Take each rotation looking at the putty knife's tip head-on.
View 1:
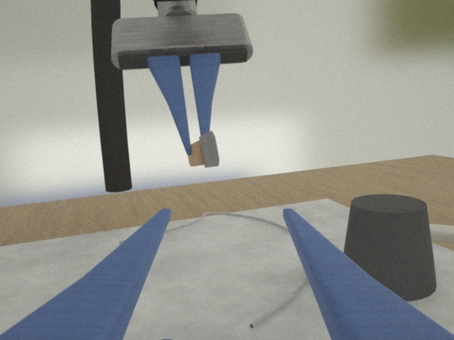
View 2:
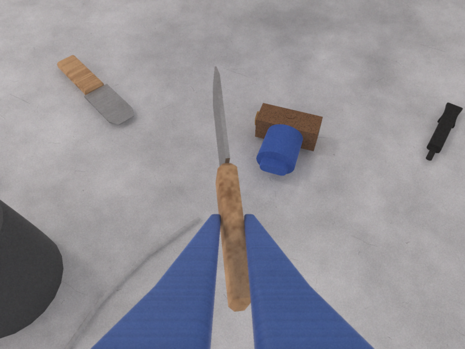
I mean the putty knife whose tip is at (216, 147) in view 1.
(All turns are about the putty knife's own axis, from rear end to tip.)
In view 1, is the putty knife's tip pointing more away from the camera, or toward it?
toward
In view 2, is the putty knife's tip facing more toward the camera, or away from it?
away
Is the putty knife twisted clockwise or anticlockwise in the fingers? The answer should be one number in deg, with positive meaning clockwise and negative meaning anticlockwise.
-6
